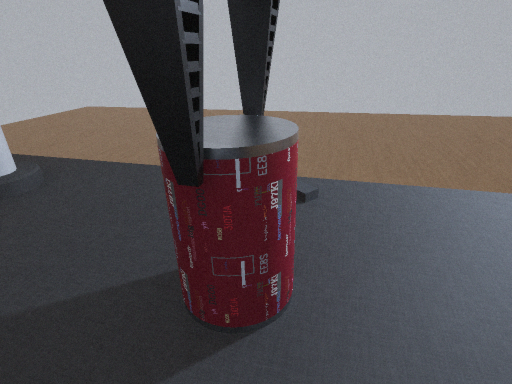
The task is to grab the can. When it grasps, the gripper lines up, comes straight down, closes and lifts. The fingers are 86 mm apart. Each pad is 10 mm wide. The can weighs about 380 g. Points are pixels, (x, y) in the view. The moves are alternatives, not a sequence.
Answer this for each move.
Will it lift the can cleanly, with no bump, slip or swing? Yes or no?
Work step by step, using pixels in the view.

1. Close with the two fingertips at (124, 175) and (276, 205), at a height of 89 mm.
Way in: clear.
The fingers overlap it by 21 mm from their tips.
They meet a corner or a slope.
That's too steep for friction to hold.
Answer: No

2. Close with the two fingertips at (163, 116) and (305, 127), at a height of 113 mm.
Way in: clear.
Between the pads: nothing. They close 3 mm short of it.
Answer: No

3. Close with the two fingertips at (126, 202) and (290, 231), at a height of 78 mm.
Way in: clear.
The fingers overlap it by 32 mm from their tips.
They meet a corner or a slope.
That's too steep for friction to hold.
Answer: No

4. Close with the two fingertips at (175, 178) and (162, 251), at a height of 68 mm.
Way in: clear.
The fingers overlap it by 42 mm from their tips.
They meet a corner or a slope.
That's too steep for friction to hold.
Answer: No

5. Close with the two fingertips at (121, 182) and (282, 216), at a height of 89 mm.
Way in: clear.
The fingers overlap it by 15 mm from their tips.
They meet a corner or a slope.
That's too steep for friction to hold.
Answer: No

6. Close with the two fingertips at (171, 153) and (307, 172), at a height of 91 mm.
Way in: clear.
The fingers overlap it by 19 mm from their tips.
Width at the pads: 73 mm
Once gripped, the pads press on it head-on.
Weight: about 380 g
Center of mass: (234, 218), 2 mm horizontally from the middle of where it's gripped
The pads can hold that.
Answer: Yes

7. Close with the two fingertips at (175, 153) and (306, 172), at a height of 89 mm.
Way in: clear.
The fingers overlap it by 21 mm from their tips.
Width at the pads: 73 mm
Once gripped, the pads press on it head-on.
Weight: about 380 g
Center of mass: (234, 218), 5 mm horizontally from the middle of where it's gripped
The pads can hold that.
Answer: Yes

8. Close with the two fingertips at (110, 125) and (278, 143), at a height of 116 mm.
Way in: clear.
Between the pads: nothing. They close 6 mm short of it.
Answer: No
